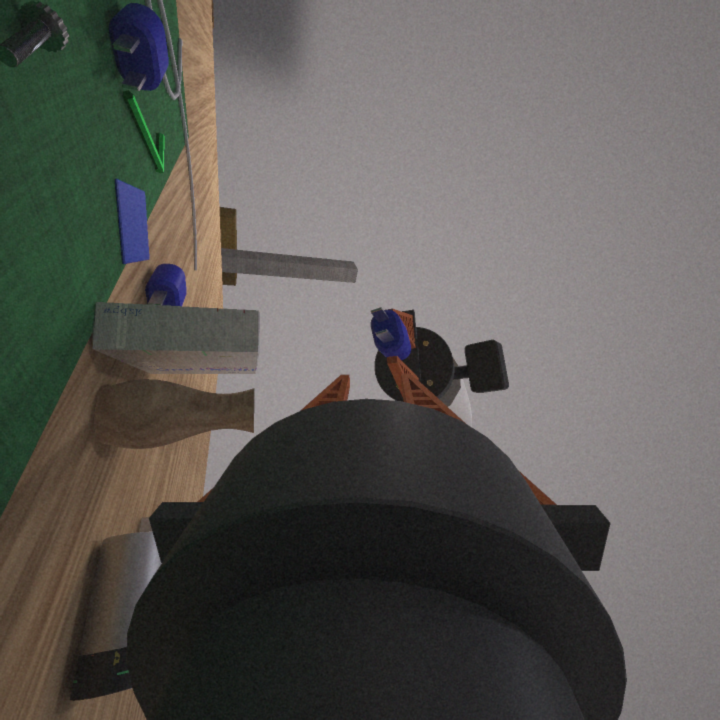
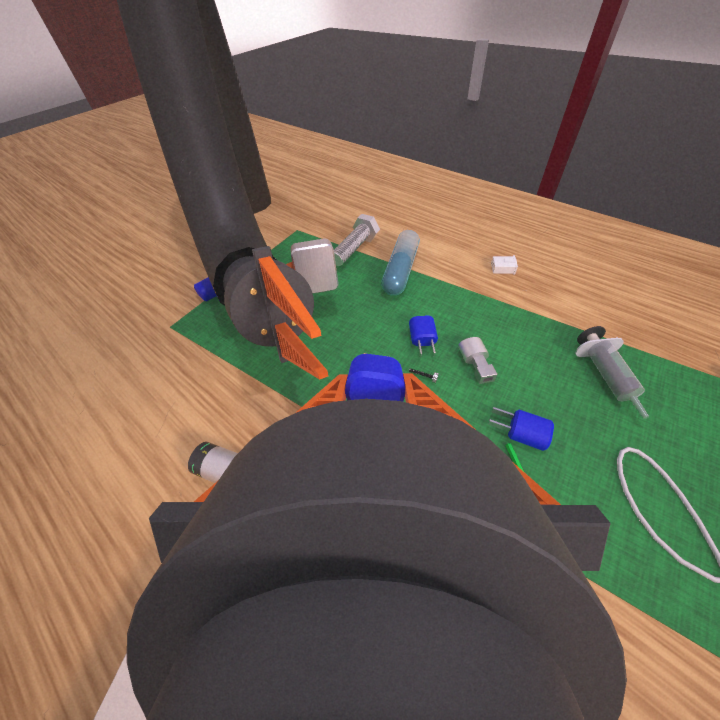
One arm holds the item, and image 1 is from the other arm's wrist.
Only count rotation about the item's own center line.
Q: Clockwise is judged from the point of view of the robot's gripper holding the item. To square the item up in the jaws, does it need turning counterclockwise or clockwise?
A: counterclockwise
